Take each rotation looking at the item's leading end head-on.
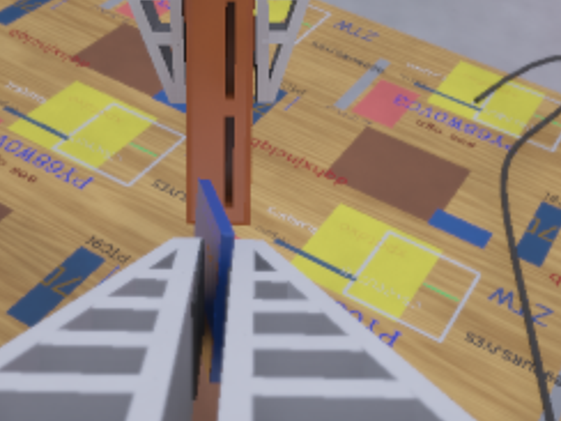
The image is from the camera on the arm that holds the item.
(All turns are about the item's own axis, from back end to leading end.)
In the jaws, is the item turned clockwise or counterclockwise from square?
counterclockwise
